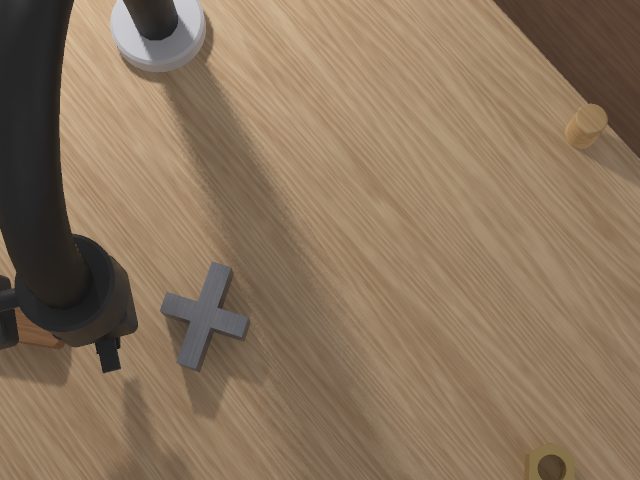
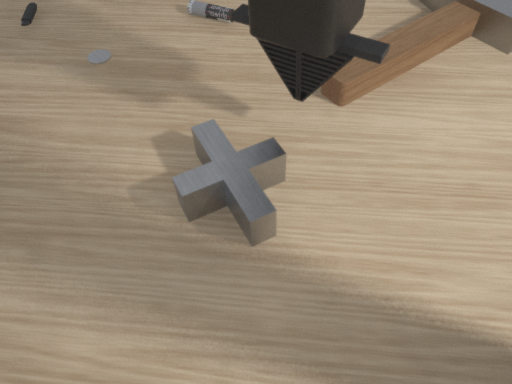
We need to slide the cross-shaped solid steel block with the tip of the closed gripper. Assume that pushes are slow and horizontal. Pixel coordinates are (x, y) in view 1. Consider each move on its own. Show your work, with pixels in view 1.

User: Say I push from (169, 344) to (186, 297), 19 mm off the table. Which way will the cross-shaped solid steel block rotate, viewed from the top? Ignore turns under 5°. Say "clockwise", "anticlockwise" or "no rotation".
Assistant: Center of mass: (205, 317)
Looking along the push, its line passes 21 mm left of the center of mass.
Pushing on the left turns it clockwise.
Answer: clockwise

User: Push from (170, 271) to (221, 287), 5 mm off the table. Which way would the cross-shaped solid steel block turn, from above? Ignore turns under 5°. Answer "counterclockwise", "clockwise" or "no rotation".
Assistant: Center of mass: (205, 317)
Looking along the push, its line passes 31 mm left of the center of mass.
Pushing on the left turns it clockwise.
Answer: clockwise

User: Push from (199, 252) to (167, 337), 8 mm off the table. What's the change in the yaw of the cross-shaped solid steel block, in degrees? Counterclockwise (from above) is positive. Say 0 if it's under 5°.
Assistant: Center of mass: (205, 317)
Looking along the push, its line passes 27 mm right of the center of mass.
Pushing on the right turns it counterclockwise.
Answer: 52

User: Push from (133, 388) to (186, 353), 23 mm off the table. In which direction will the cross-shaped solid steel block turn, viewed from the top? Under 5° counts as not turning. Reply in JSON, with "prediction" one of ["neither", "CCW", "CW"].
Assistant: Center of mass: (205, 317)
Looking along the push, its line passes 19 mm right of the center of mass.
Pushing on the right turns it counterclockwise.
Answer: {"prediction": "CCW"}

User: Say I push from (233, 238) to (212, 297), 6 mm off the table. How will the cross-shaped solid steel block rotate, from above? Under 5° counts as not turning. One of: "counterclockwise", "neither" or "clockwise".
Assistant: Center of mass: (205, 317)
Looking along the push, its line passes 1 mm right of the center of mass.
That leaves almost no lever to turn it.
Answer: neither

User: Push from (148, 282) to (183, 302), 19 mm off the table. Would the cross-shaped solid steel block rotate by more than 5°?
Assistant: Center of mass: (205, 317)
Looking along the push, its line passes 1 mm left of the center of mass.
That leaves almost no lever to turn it.
Answer: No

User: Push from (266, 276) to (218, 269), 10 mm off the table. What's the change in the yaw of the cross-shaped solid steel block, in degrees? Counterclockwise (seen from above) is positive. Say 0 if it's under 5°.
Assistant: Center of mass: (205, 317)
Looking along the push, its line passes 45 mm right of the center of mass.
Pushing on the right turns it counterclockwise.
Answer: 20

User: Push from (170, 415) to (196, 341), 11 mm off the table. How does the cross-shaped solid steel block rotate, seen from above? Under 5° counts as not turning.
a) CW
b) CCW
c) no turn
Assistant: Center of mass: (205, 317)
Looking along the push, its line passes 1 mm left of the center of mass.
That leaves almost no lever to turn it.
Answer: c
